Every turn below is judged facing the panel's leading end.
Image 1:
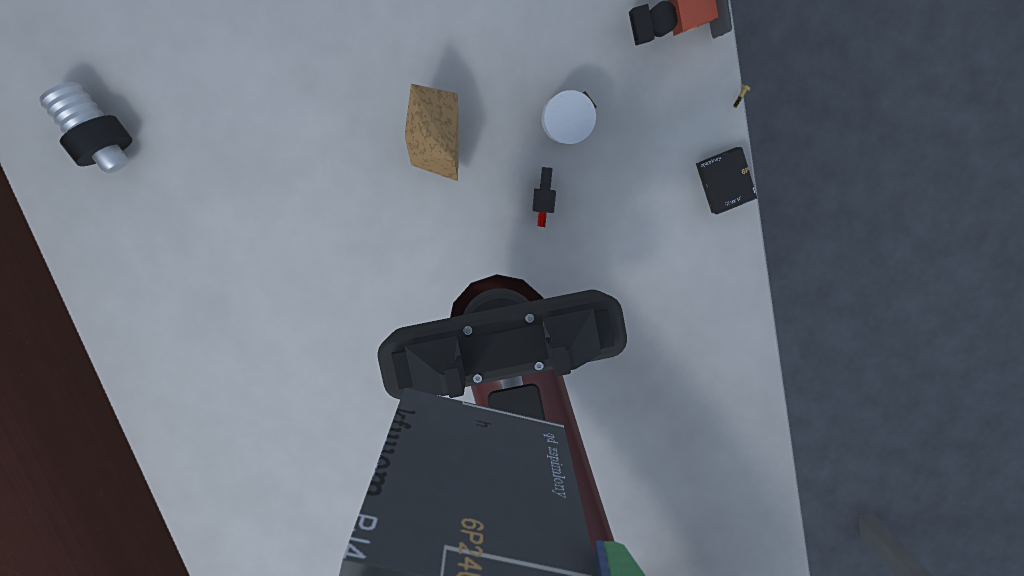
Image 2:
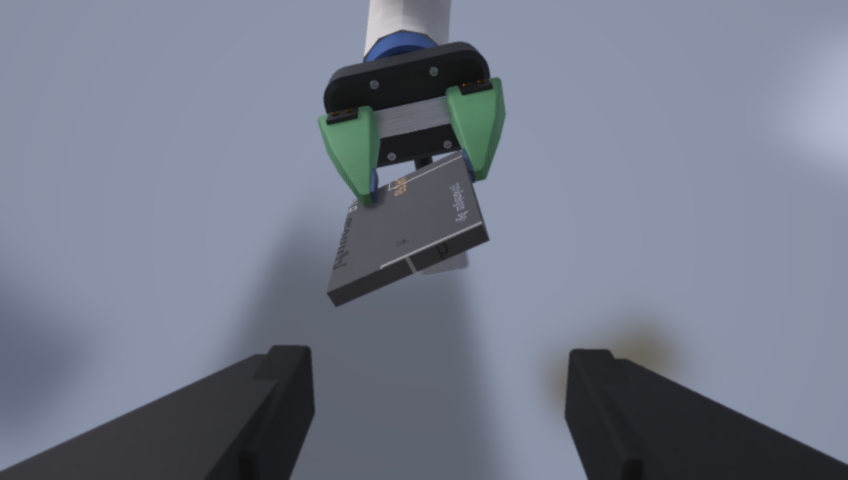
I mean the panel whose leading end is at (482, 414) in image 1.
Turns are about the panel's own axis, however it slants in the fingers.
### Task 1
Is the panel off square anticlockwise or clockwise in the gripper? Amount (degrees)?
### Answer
14° anticlockwise

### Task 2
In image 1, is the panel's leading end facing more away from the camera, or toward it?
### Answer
away
